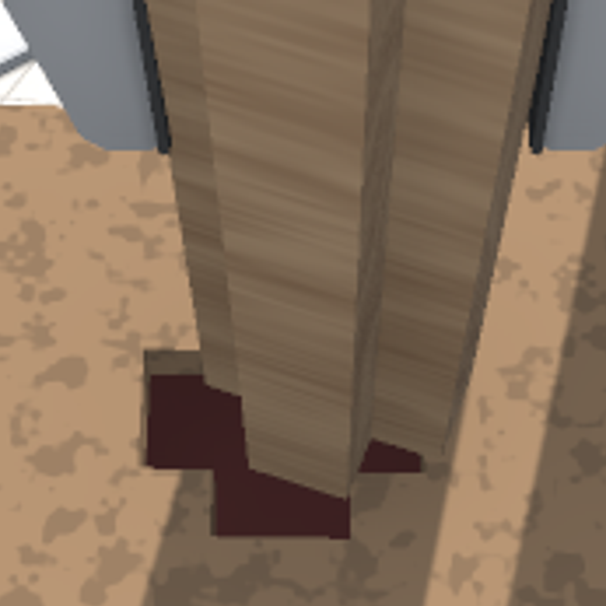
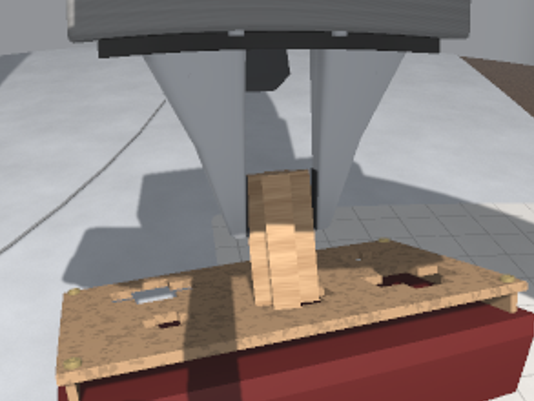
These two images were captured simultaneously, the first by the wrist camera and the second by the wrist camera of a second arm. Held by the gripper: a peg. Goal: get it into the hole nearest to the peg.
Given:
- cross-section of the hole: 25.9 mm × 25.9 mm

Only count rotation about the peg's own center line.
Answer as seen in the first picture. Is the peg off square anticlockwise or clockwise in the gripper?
clockwise
